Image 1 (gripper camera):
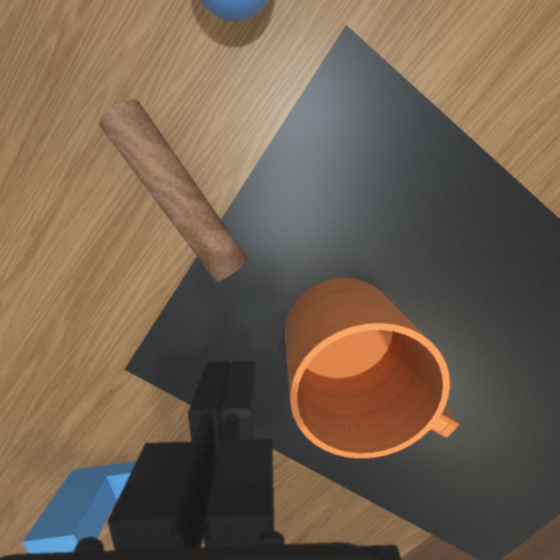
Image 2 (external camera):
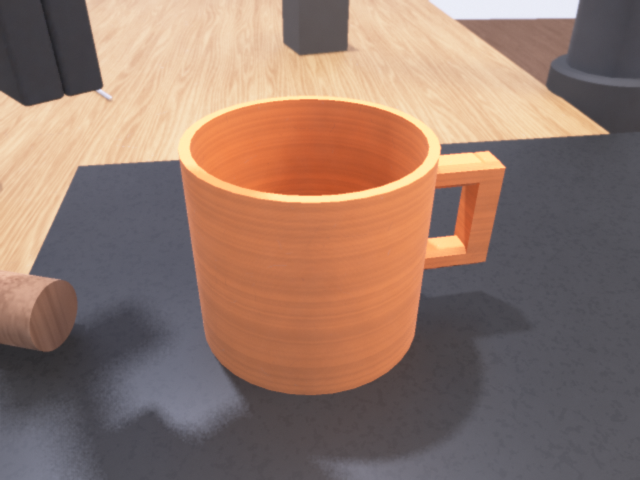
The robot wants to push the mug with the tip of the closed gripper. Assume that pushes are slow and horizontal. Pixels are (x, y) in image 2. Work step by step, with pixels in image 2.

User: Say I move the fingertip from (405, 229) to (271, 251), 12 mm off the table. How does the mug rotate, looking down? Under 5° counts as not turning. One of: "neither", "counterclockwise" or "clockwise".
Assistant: Center of mass: (324, 248)
Looking along the push, its line passes 31 mm right of the center of mass.
Pushing on the right turns it counterclockwise.
Answer: counterclockwise
